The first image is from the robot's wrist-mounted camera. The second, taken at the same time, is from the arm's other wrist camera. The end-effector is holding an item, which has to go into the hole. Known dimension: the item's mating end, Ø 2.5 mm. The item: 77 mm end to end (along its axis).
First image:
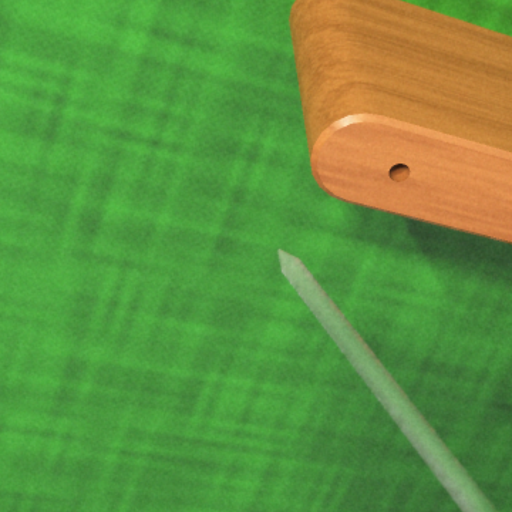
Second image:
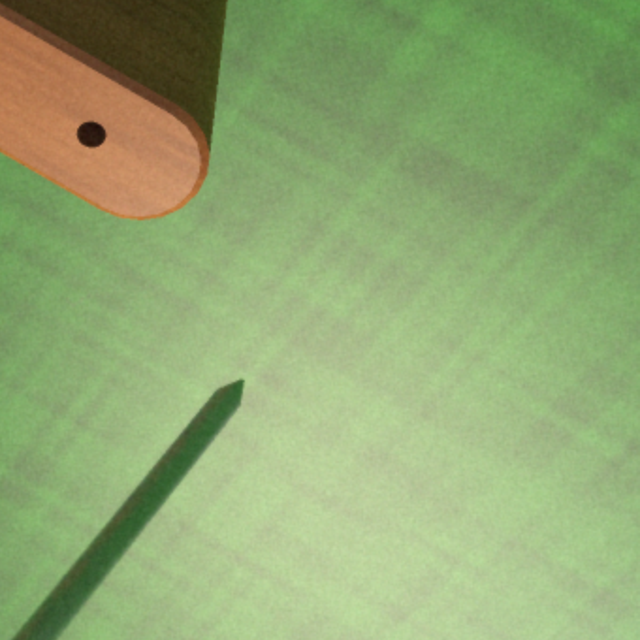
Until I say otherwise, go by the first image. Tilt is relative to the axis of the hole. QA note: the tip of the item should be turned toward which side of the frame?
Right
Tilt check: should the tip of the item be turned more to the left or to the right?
right
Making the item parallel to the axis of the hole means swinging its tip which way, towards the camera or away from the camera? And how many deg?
3 degrees away
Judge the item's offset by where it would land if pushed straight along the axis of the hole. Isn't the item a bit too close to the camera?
Yes
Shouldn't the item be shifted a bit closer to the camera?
No
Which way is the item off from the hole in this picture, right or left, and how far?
Left, 16.9 mm
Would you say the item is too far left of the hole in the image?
Yes
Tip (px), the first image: (279, 250)
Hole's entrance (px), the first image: (399, 172)
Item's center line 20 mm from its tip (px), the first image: (350, 343)
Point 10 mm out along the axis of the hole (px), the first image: (409, 209)
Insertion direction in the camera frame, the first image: [-0.25, -0.50, 0.83]
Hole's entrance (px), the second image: (91, 134)
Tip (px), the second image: (242, 380)
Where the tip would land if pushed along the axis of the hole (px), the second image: (251, 230)
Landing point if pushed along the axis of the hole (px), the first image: (267, 135)
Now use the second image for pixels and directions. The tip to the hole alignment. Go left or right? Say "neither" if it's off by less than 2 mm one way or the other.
Left
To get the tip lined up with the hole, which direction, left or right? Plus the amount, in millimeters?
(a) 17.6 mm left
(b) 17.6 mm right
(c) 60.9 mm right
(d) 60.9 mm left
a
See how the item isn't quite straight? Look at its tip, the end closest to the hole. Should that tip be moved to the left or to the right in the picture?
Left
